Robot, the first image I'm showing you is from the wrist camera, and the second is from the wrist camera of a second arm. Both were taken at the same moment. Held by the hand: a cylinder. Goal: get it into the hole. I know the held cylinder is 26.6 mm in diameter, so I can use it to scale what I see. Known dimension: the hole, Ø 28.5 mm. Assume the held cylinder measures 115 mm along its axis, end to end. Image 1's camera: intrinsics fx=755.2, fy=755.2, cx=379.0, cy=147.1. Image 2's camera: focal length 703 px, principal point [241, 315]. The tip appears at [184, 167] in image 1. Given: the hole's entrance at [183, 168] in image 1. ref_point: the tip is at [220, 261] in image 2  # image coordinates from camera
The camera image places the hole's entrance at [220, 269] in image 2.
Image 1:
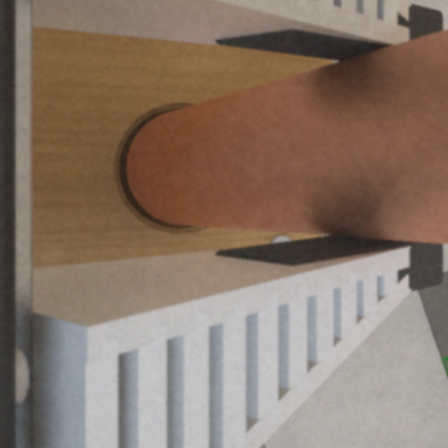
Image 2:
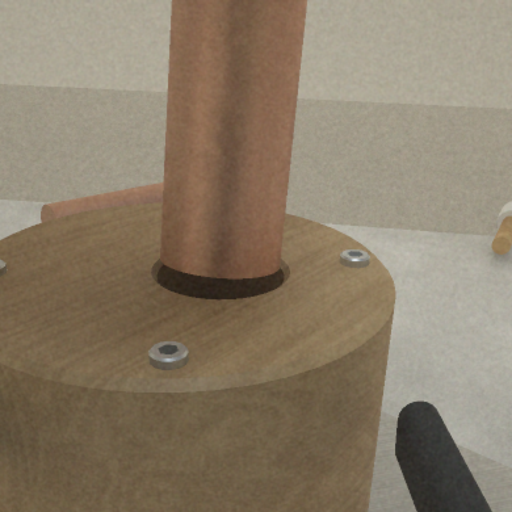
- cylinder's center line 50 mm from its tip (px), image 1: [282, 156]
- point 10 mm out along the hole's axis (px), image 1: [192, 168]
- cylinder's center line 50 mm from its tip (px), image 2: [238, 17]
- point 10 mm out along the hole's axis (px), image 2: [220, 227]
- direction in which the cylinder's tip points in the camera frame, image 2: [-0.08, 0.94, 0.33]
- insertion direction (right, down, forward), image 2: [-0.02, 0.89, 0.45]
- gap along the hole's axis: 2.0 mm
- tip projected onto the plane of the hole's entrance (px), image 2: [220, 269]
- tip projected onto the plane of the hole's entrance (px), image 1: [182, 167]
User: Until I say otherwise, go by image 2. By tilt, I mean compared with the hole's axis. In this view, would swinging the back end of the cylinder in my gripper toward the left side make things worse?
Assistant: No
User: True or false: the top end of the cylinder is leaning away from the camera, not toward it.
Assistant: True
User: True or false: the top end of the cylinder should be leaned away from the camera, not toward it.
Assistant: False
